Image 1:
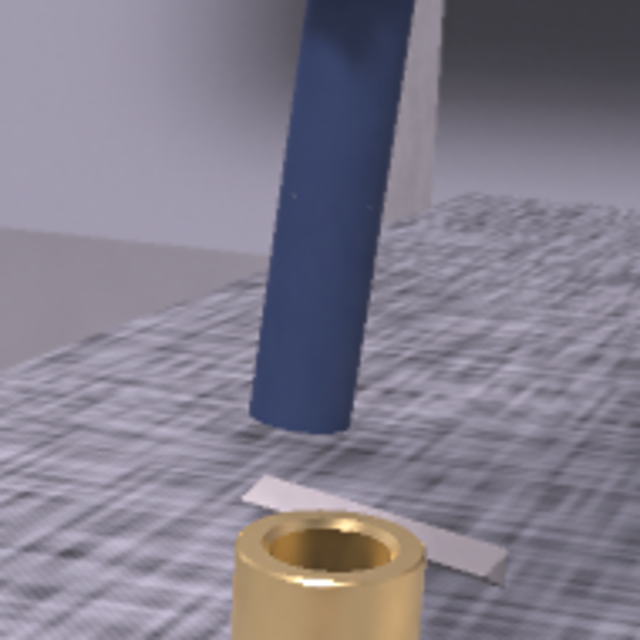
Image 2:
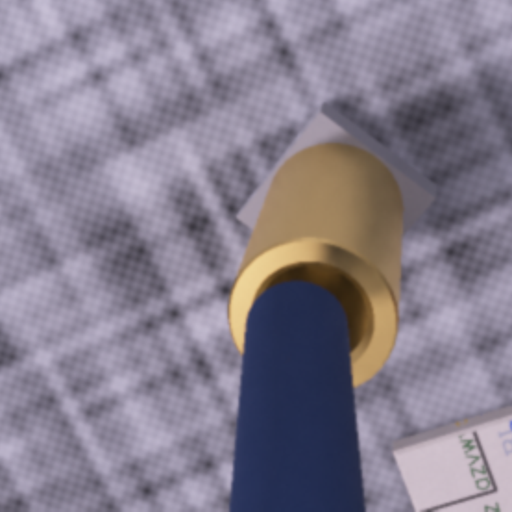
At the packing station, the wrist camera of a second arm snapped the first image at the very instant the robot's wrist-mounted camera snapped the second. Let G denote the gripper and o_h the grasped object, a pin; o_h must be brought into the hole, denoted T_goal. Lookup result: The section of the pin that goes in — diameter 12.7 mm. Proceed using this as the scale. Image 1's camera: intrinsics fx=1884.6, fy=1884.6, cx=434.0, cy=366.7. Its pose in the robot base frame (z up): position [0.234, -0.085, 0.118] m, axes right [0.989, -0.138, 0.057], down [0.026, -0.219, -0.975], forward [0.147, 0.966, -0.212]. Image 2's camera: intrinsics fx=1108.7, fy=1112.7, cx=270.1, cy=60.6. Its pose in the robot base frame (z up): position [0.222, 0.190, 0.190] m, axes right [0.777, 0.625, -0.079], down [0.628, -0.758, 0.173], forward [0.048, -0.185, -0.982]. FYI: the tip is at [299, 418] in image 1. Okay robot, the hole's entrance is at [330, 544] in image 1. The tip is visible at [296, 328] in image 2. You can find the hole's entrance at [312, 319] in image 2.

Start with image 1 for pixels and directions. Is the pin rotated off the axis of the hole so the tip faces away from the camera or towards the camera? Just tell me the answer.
Towards
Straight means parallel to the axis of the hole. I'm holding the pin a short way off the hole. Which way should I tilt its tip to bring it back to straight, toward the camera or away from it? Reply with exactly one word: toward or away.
away
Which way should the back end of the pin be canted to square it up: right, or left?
It should be canted left.
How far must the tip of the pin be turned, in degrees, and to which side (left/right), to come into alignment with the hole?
5 degrees, right
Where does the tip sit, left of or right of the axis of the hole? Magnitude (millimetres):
Left, 5 mm
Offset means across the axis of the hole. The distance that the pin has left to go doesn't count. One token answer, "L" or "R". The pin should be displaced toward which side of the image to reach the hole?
R
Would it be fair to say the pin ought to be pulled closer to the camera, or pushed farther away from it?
pulled
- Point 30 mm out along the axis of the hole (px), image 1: [345, 311]
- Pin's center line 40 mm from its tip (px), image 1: [346, 97]
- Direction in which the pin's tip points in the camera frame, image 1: [-0.16, 0.96, 0.22]
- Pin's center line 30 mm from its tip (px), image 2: [297, 477]
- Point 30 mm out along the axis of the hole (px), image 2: [286, 444]
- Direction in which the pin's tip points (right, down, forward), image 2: [0.02, -0.25, 0.97]
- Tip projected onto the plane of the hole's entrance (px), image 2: [308, 277]
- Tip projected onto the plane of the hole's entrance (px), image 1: [293, 529]
